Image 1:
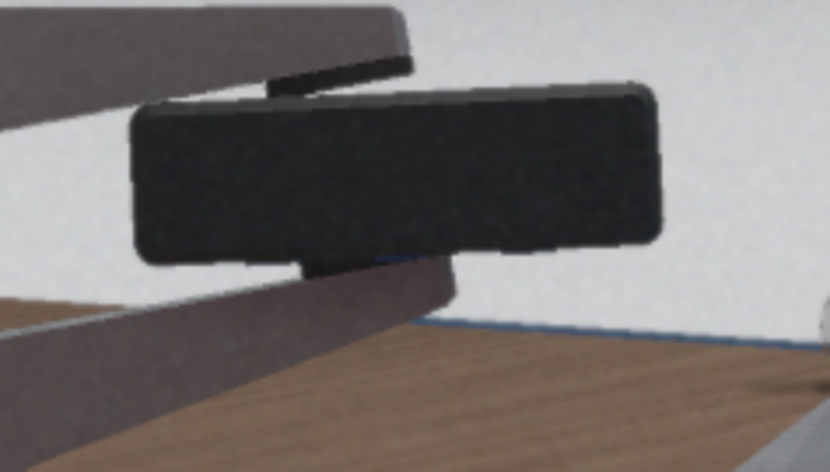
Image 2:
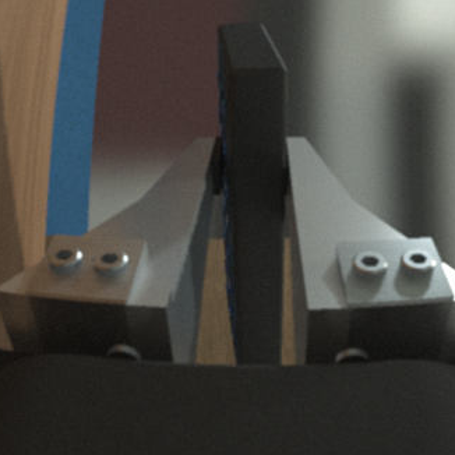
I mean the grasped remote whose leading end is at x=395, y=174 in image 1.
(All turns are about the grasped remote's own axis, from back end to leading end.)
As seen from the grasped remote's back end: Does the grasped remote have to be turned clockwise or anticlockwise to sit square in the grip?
Clockwise
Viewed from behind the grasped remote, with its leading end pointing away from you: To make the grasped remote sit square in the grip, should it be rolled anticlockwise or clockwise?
Clockwise
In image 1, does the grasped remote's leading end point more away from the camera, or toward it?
Toward
